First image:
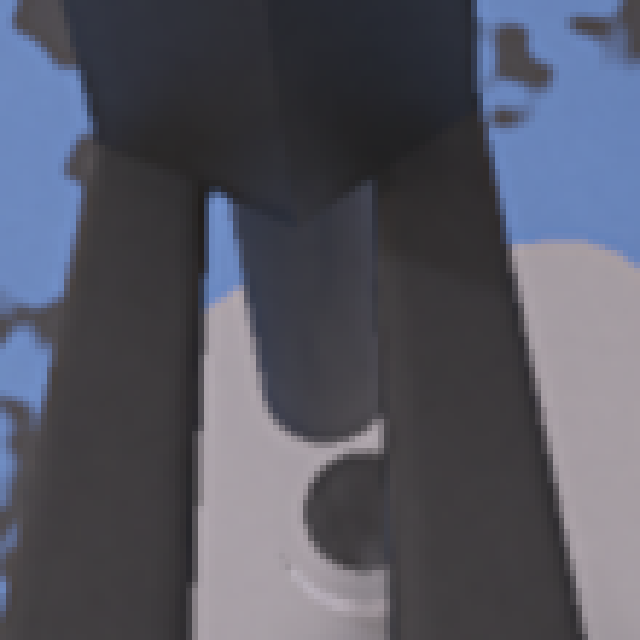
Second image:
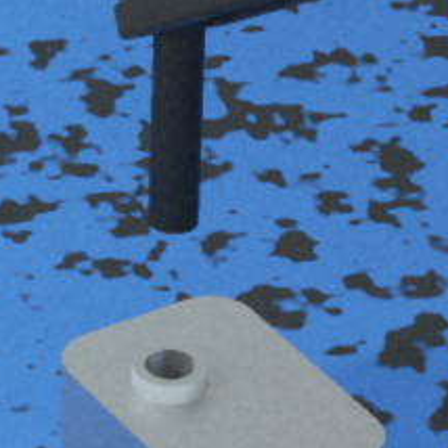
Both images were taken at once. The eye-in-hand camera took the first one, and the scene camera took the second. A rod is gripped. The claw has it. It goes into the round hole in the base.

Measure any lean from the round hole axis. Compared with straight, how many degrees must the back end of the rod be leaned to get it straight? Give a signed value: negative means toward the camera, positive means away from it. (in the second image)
-4°

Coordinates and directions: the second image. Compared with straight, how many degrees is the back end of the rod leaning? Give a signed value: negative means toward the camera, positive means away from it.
+4°
